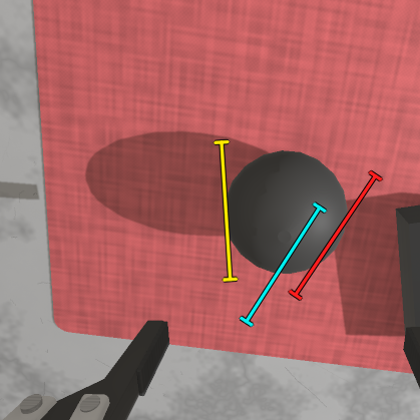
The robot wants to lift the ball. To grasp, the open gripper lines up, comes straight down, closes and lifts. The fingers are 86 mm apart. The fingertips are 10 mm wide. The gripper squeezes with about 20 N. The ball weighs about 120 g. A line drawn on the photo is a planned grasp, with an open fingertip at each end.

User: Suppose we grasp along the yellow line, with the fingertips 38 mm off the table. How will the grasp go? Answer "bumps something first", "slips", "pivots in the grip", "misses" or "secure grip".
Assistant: slips
